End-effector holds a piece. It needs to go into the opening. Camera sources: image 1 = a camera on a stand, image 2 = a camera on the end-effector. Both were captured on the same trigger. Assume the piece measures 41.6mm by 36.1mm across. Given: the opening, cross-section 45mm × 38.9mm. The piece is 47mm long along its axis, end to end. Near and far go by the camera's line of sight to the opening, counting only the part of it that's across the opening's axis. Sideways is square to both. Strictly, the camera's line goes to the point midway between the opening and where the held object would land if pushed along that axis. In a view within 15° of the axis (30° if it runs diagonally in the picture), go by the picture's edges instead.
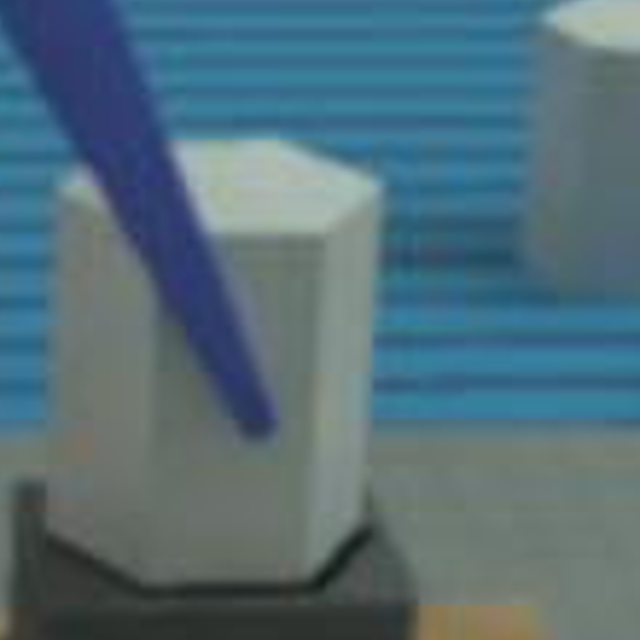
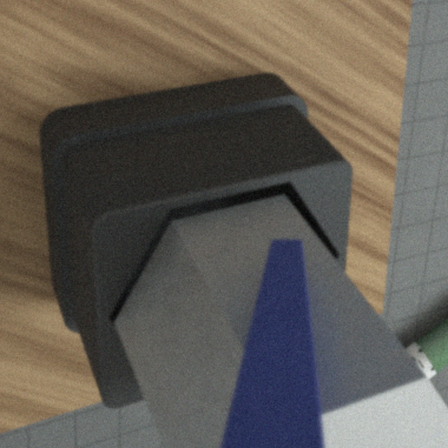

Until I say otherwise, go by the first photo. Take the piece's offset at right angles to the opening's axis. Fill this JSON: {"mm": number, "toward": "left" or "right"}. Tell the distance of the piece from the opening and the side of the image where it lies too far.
{"mm": 1.0, "toward": "left"}

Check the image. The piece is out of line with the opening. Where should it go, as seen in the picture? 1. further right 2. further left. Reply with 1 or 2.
1

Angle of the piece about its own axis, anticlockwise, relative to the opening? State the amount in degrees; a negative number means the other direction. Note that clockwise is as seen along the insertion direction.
0.0

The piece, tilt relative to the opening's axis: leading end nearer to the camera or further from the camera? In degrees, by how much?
further, 0.2°

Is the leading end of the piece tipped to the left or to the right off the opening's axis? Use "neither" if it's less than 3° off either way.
neither
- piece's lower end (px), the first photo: [203, 526]
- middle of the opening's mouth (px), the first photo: [210, 536]
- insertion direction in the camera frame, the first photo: [-0.02, 0.90, 0.43]
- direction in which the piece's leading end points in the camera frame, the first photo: [-0.02, 0.90, 0.43]
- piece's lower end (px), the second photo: [228, 290]
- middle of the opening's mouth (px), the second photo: [230, 284]
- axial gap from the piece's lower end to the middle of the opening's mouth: 1.4 mm
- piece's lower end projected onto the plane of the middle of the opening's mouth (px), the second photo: [225, 286]
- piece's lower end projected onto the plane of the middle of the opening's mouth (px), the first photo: [203, 536]
